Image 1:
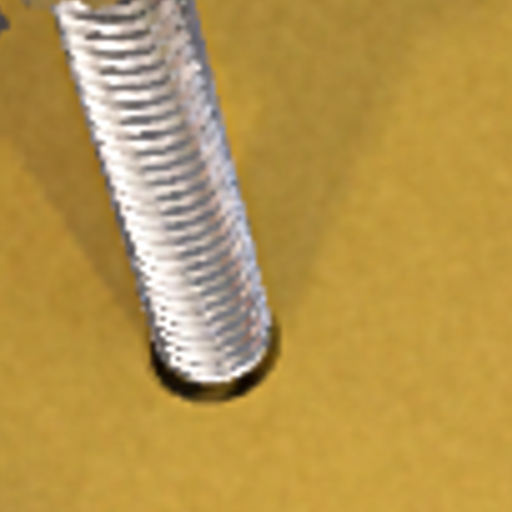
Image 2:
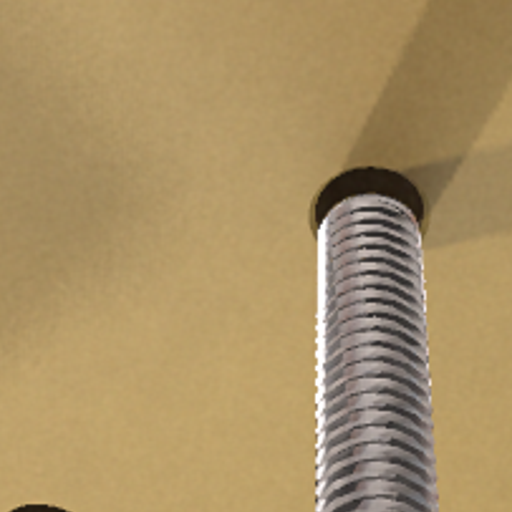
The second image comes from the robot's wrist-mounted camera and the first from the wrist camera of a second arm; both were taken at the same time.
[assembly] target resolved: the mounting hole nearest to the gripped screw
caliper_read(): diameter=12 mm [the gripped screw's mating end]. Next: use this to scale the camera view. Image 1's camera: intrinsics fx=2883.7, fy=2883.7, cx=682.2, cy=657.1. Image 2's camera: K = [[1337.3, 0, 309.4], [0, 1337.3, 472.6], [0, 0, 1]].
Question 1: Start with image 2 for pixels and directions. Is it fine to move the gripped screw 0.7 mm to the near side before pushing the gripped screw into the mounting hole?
Yes. It's already straight, so go ahead.
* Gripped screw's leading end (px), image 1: (214,336)
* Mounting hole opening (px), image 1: (212,344)
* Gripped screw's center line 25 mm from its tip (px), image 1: (174,190)
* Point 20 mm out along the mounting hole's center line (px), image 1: (180,230)
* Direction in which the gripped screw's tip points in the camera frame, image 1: [0.00, 0.45, 0.89]
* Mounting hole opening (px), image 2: (369,216)
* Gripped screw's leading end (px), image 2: (369,232)
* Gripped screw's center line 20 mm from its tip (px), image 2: (372,347)
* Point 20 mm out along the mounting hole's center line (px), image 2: (372,329)
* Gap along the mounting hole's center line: 2.1 mm
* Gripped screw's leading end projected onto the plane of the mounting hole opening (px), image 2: (369,221)
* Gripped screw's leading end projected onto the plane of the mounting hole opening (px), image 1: (217,348)
